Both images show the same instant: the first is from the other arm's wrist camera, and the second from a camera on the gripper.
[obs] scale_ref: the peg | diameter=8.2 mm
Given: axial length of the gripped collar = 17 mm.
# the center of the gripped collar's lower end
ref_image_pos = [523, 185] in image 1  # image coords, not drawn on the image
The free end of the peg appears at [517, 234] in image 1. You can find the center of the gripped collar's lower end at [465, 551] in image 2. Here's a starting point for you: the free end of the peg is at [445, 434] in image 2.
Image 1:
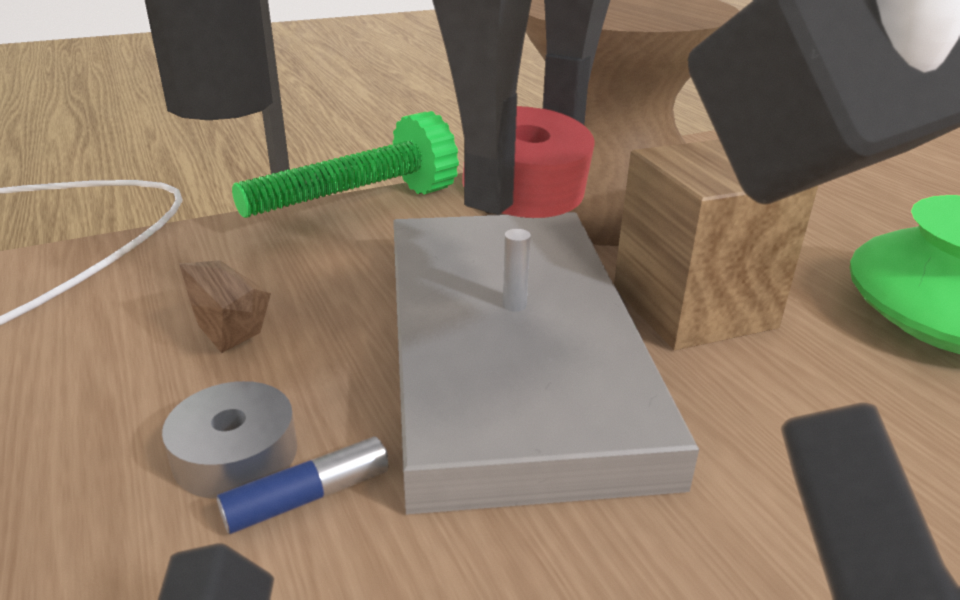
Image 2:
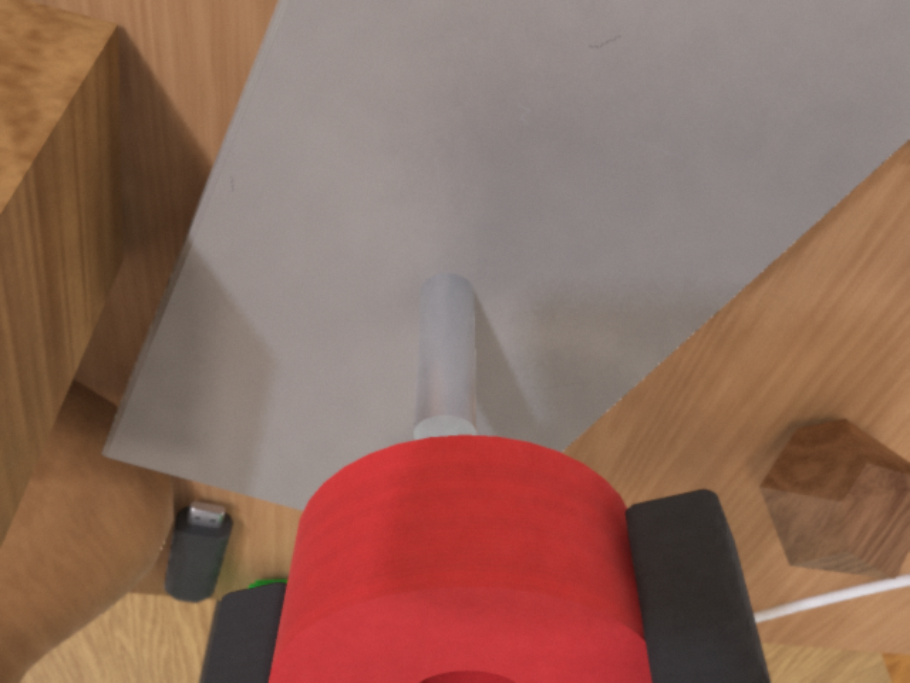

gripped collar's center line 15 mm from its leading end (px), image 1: [529, 139]
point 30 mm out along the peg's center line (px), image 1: [521, 144]
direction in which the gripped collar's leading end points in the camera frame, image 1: [-0.09, 0.78, 0.62]
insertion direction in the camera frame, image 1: [-0.01, 0.85, 0.53]
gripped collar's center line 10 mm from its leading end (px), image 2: [466, 634]
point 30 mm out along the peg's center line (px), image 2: [441, 666]
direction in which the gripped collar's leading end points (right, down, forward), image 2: [0.00, -0.63, 0.78]
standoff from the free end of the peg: 19.2 mm
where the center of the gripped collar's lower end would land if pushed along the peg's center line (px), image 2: [464, 412]
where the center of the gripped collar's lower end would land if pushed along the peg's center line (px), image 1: [520, 242]

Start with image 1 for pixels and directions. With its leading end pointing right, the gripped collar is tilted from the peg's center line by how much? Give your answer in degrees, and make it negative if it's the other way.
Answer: -5

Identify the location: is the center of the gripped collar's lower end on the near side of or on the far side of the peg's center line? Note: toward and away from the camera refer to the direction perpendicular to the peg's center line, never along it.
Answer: near side

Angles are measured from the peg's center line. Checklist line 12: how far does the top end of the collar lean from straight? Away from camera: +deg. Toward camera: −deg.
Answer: -6°

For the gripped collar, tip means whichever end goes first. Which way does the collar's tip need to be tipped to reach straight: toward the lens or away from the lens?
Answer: Toward the lens, by 6°.
